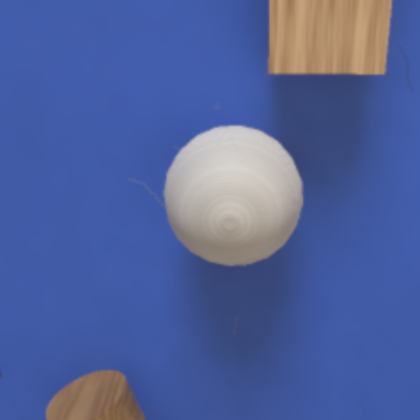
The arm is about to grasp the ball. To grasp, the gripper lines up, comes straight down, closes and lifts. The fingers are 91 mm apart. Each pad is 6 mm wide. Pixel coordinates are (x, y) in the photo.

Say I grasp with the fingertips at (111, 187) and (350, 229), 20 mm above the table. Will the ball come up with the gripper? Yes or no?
Yes
